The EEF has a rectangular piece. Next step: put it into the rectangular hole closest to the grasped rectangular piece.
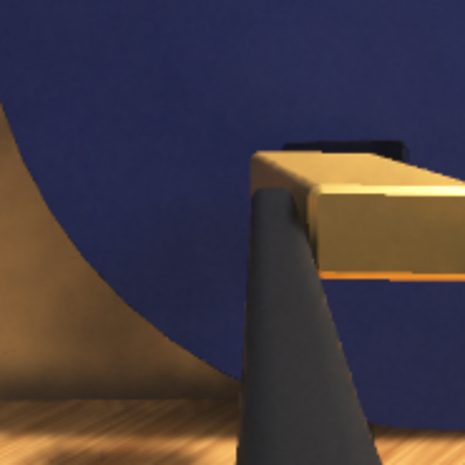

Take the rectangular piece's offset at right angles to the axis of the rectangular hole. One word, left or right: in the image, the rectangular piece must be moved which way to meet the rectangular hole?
right
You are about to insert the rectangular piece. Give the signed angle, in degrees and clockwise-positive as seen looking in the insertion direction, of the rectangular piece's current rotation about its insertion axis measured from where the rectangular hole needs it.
+2°
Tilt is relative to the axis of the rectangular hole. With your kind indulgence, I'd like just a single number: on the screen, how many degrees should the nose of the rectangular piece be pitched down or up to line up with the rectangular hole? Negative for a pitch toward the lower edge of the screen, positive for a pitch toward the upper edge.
+10°
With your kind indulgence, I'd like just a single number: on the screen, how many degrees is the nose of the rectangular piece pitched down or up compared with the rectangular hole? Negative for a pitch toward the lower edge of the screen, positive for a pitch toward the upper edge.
-10°
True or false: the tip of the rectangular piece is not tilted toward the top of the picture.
True
